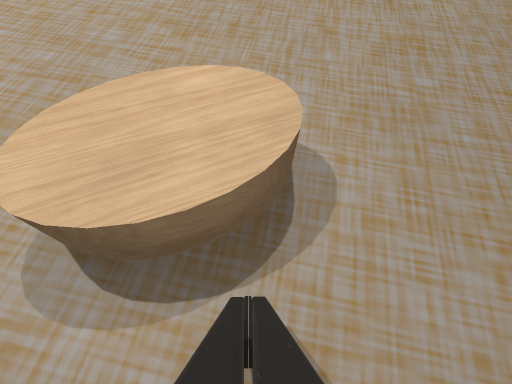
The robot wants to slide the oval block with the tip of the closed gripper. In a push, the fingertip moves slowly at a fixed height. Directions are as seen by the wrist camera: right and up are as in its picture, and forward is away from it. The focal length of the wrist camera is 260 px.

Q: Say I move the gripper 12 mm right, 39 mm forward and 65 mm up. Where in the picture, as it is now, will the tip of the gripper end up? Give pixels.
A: [272, 159]

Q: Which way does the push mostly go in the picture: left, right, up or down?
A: up

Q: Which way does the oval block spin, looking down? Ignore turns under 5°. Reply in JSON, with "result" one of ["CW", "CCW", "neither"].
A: {"result": "CCW"}
